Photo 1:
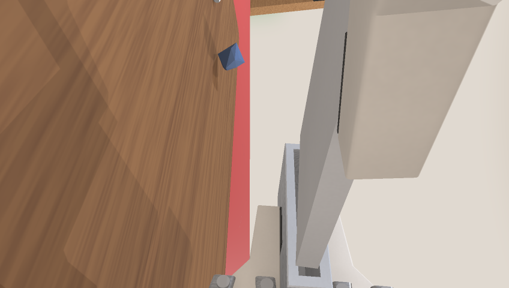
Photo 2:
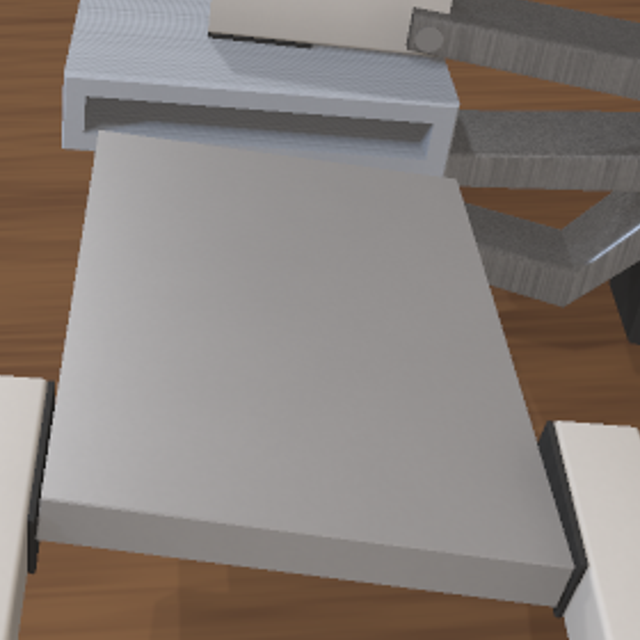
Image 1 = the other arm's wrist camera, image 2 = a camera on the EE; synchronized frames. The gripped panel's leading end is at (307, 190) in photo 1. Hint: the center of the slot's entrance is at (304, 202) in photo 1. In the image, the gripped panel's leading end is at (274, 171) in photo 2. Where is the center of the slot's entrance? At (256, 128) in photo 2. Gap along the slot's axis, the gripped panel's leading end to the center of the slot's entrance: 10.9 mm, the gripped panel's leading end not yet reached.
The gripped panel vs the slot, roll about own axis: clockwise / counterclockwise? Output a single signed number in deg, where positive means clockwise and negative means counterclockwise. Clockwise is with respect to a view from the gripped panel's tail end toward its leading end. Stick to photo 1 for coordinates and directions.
4
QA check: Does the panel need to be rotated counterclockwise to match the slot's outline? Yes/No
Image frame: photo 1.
Yes
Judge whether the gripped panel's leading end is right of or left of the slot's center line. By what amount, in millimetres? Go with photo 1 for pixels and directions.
0 mm
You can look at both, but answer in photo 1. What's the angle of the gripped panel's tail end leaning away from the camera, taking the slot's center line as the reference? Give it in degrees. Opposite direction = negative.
0
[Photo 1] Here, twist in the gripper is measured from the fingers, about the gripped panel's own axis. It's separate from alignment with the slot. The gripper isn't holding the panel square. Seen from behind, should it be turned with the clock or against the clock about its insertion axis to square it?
It should be turned against the clock.
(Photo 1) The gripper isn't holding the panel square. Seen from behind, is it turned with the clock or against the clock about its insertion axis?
It's turned with the clock.
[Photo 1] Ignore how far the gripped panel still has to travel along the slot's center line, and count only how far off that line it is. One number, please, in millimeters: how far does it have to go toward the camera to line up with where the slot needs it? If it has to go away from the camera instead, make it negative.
-3 mm
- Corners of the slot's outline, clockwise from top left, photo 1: (293, 148), (309, 149), (320, 277), (298, 275)
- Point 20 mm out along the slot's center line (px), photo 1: (313, 168)
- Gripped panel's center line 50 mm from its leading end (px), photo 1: (338, 64)
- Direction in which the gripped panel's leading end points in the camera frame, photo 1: [-0.03, 0.70, 0.71]
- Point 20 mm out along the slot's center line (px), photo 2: (260, 199)
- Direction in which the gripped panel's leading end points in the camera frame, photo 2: [0.05, -0.50, 0.87]
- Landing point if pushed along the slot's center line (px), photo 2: (271, 134)
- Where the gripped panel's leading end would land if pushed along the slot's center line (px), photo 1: (303, 208)
